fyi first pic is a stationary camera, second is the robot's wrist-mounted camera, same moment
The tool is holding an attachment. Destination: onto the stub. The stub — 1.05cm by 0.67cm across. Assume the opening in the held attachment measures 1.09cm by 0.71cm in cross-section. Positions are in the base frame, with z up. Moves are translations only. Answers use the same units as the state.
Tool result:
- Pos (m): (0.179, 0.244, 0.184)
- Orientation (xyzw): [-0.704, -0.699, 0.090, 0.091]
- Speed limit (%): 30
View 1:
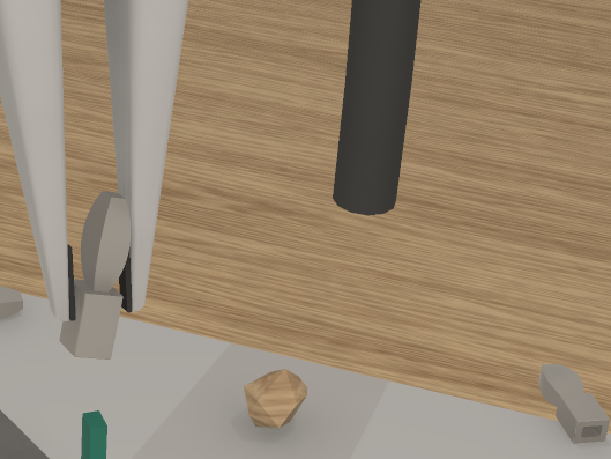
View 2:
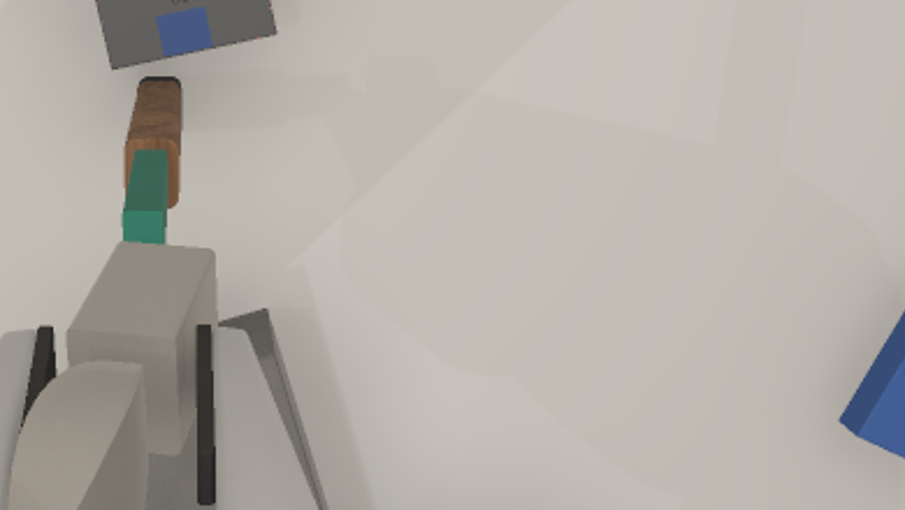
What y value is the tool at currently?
0.244 m
